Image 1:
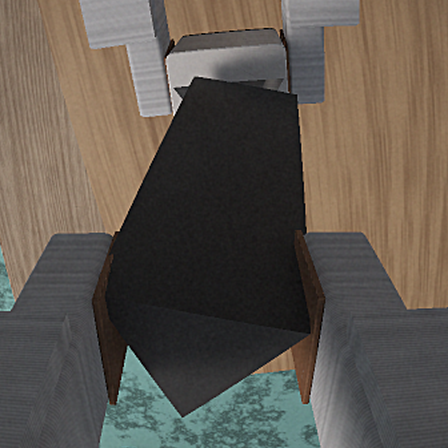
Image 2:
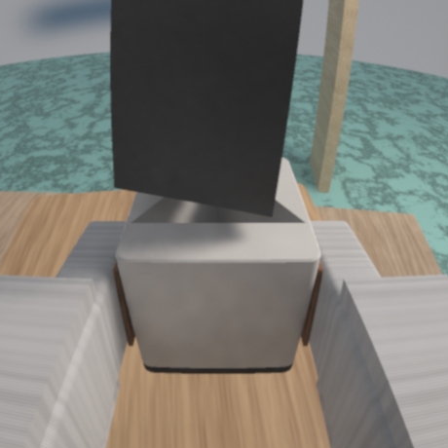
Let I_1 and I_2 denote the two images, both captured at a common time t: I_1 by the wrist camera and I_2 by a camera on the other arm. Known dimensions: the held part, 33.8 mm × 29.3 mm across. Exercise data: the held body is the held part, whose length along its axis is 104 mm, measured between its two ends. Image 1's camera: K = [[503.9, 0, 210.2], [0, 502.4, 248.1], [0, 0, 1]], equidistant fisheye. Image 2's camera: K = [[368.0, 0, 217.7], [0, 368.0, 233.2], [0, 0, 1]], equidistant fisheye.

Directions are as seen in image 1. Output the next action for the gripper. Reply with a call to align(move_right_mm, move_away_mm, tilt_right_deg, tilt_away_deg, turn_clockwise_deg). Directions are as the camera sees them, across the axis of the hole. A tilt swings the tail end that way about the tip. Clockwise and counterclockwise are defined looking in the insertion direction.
align(-3.3, 1.8, 4, -5, -14)
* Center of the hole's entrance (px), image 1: [231, 112]
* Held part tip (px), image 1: [240, 111]
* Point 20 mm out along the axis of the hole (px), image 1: [229, 131]
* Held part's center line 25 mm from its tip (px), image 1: [234, 143]
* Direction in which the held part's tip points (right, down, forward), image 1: [0.12, -0.61, 0.79]
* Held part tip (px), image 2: [202, 182]
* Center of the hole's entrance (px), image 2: [218, 196]
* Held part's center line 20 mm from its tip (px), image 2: [208, 94]
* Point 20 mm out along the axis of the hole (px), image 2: [218, 113]
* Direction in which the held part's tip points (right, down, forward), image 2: [-0.07, 0.84, 0.54]
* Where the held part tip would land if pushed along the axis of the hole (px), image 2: [203, 199]
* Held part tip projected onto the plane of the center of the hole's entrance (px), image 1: [241, 107]

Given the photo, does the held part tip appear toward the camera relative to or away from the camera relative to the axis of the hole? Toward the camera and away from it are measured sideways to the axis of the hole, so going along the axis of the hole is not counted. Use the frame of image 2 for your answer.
Toward

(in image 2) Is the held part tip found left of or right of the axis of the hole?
Left

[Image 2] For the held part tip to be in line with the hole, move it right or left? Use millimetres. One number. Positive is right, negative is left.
3.5
